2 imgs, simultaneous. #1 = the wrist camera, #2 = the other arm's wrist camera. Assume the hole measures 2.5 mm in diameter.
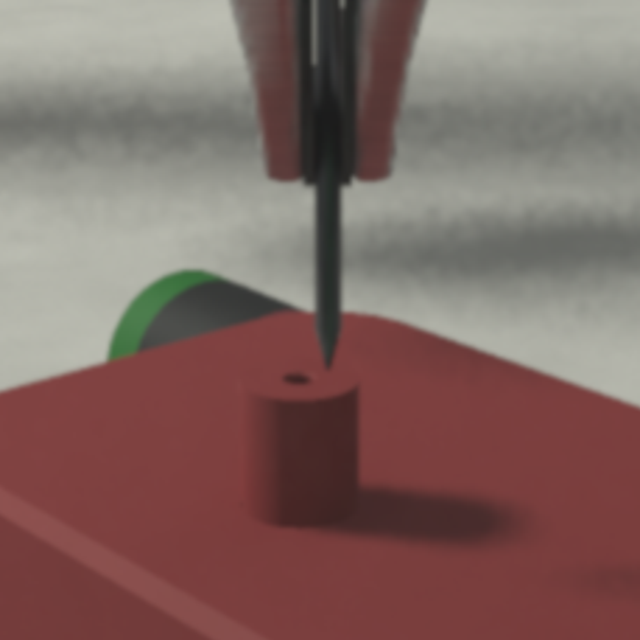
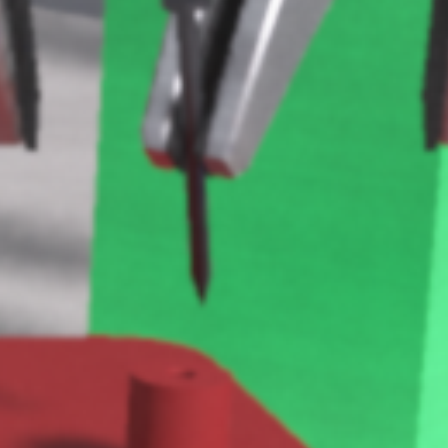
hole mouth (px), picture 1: [299, 378]
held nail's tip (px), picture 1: [328, 370]
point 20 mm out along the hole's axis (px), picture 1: [298, 146]
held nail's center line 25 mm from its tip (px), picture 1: [327, 51]
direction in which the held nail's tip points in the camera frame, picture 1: [0.00, 1.00, 0.01]
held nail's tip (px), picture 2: [202, 305]
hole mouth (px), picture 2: [181, 373]
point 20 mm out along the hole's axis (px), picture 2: [194, 171]
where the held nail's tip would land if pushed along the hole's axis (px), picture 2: [199, 347]
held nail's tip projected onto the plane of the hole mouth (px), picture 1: [328, 422]
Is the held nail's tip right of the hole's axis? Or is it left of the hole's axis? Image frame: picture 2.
right
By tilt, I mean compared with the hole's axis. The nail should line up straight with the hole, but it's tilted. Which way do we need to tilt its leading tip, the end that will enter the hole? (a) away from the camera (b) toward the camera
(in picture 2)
b
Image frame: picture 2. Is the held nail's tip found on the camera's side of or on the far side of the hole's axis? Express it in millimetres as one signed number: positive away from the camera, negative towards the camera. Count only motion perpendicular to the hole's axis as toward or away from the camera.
10
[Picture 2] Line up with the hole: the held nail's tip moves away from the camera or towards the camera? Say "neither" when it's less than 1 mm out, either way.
towards
